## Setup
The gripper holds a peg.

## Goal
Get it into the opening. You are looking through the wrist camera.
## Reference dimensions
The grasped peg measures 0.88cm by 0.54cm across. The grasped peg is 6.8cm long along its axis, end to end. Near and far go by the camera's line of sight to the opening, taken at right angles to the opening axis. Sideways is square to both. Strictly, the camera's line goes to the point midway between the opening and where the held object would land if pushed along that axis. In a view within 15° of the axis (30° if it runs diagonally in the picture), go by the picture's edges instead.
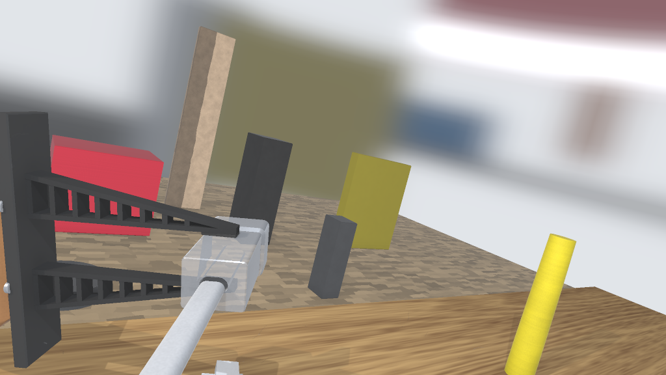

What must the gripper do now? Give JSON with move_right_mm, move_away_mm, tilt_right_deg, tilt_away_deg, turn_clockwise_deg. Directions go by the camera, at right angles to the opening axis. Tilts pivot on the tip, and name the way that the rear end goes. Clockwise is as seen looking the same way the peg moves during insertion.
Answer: {"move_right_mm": 0.0, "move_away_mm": 0.0, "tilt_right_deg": 0, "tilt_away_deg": 0, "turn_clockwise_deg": 0}
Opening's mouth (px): (213, 285)
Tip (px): (212, 288)
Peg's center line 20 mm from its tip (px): (194, 318)
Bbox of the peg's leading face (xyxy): [199, 280, 224, 295]
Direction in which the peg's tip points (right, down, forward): [-0.03, -0.20, 0.98]
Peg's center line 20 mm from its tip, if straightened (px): (194, 318)
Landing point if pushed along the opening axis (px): (213, 285)
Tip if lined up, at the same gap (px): (212, 288)
